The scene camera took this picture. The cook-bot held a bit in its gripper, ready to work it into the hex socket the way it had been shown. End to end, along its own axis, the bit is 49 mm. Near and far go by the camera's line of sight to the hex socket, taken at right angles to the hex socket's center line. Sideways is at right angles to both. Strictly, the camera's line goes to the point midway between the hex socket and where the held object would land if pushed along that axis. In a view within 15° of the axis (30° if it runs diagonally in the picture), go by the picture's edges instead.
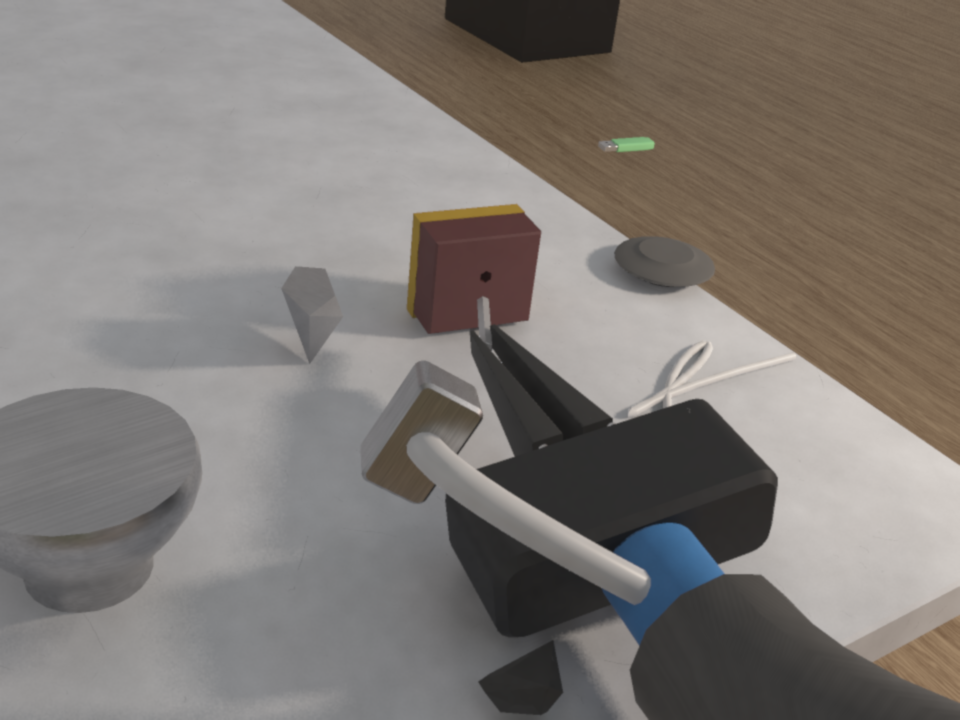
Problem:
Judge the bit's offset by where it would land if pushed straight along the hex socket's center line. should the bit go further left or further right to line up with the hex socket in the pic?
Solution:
further right

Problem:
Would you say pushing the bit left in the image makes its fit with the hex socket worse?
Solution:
Yes

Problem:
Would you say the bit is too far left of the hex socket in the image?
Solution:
Yes

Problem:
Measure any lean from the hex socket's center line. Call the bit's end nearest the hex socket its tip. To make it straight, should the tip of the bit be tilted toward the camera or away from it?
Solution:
The tip should be tilted 14° toward the camera.

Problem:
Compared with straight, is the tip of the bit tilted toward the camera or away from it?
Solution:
The tip is tilted 14° away from the camera.

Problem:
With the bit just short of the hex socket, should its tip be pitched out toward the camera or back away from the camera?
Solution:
Out toward the camera

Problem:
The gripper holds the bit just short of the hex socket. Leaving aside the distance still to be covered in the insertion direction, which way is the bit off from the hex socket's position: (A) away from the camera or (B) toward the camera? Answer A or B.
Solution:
B

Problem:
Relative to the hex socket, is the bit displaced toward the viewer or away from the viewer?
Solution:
Toward the viewer

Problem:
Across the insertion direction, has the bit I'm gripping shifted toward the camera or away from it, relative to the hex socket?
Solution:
It has shifted toward the camera.

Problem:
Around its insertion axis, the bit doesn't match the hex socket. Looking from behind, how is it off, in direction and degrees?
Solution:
Counter-clockwise by 10°

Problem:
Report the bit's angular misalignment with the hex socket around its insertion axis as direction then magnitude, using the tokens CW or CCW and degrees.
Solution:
CCW 10

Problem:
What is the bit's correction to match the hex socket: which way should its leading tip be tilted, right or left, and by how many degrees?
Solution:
Left, 16 degrees

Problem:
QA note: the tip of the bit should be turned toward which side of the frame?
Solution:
Left
